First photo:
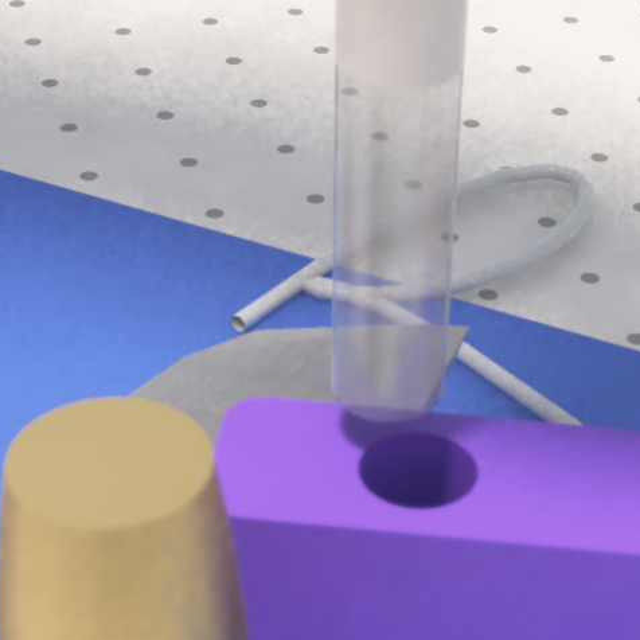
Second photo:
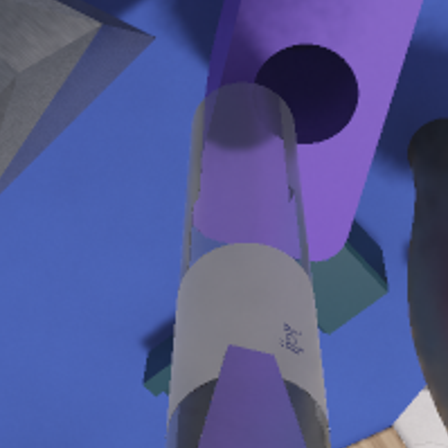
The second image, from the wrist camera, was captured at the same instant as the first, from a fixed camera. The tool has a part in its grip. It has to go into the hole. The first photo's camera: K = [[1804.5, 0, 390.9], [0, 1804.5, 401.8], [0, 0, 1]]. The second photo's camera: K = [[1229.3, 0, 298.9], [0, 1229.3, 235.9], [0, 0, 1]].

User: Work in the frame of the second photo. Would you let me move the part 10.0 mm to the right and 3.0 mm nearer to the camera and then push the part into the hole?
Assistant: Yes. It's already straight, so go ahead.
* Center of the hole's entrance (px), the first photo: (418, 469)
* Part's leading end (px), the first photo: (387, 390)
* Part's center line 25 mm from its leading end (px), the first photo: (393, 245)
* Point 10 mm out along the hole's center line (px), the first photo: (421, 414)
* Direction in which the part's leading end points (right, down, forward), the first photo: [-0.03, 0.78, 0.63]
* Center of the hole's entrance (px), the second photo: (305, 95)
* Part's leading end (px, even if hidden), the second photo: (243, 128)
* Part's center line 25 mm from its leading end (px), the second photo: (244, 198)
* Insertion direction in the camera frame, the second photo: [-0.02, -0.45, 0.89]
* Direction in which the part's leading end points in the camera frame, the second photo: [-0.05, -0.47, 0.88]
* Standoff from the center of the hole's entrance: 6.8 mm
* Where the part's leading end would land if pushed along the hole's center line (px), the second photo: (243, 112)
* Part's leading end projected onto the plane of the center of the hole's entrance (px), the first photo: (386, 428)
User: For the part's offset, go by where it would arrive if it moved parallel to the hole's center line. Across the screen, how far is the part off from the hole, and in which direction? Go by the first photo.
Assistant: 4.9 mm to the left
